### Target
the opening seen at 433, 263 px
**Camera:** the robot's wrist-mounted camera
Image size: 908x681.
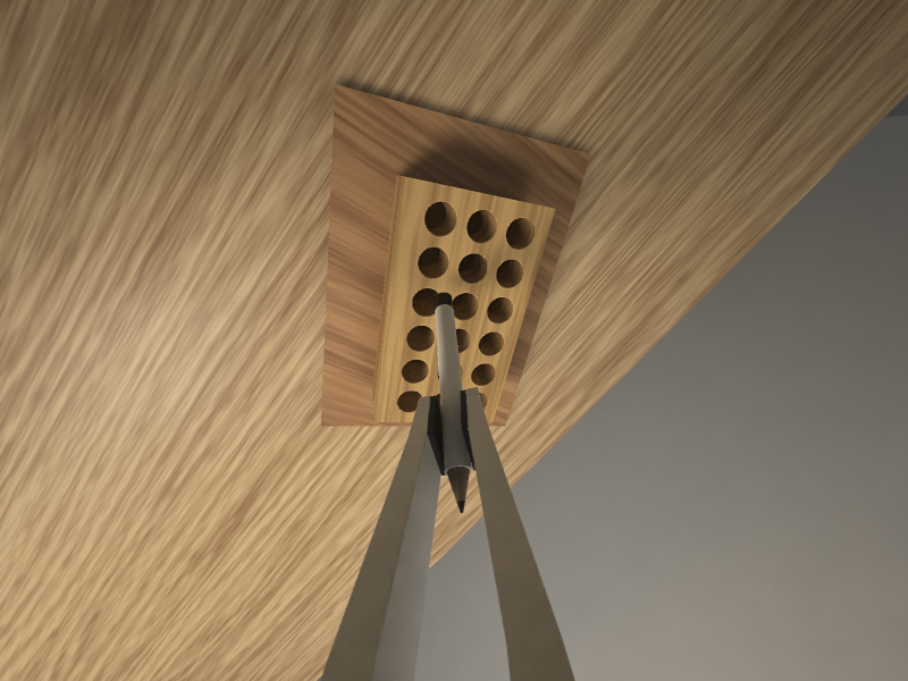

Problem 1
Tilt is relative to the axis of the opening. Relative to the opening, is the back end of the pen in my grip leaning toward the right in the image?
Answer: No
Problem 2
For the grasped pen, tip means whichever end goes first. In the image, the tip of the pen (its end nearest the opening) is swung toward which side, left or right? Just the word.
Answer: right
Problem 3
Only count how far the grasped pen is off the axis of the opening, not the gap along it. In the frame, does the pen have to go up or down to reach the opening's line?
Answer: It has to go up in the frame.
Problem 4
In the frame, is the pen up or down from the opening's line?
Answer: It's down from the line in the frame.
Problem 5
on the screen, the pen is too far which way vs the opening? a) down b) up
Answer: a
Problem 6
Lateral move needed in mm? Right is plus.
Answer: -2.5 mm
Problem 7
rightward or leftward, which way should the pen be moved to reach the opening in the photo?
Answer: leftward
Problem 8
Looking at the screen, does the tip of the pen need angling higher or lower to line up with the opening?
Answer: Lower
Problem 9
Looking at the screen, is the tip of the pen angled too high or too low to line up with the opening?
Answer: Too high
